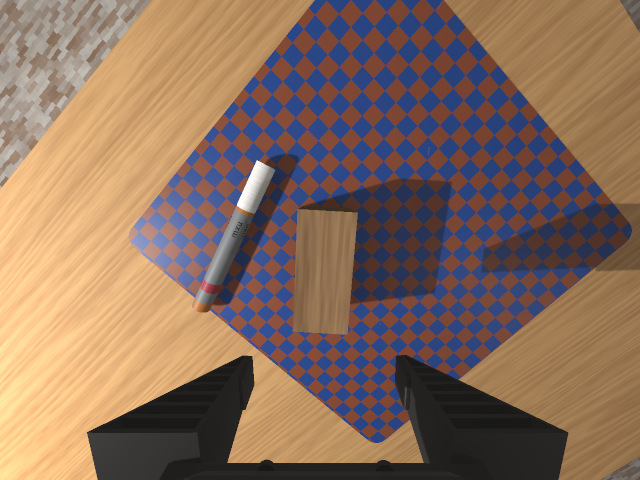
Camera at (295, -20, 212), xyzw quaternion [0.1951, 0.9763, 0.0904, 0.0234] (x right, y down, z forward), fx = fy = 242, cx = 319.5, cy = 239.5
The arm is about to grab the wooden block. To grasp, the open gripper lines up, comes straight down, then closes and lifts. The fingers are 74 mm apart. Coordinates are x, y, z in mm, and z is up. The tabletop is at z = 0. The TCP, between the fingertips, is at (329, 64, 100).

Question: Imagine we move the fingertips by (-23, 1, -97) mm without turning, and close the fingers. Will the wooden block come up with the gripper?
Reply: No
